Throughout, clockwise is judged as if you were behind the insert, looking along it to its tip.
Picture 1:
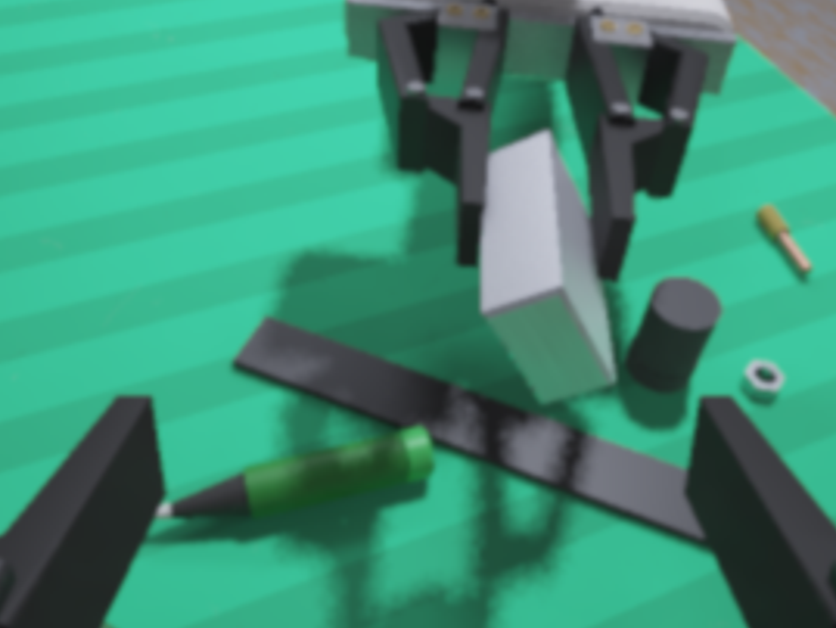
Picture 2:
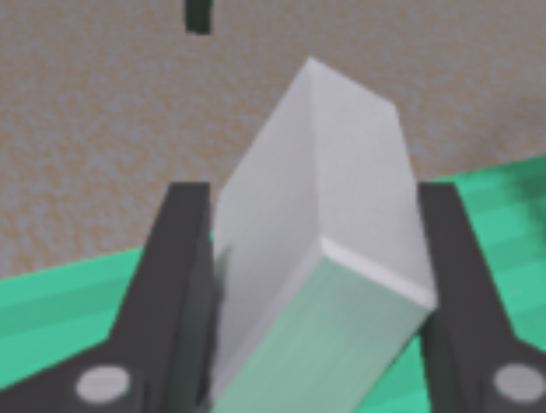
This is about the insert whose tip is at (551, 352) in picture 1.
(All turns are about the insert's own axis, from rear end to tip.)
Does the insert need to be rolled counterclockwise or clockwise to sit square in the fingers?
counterclockwise
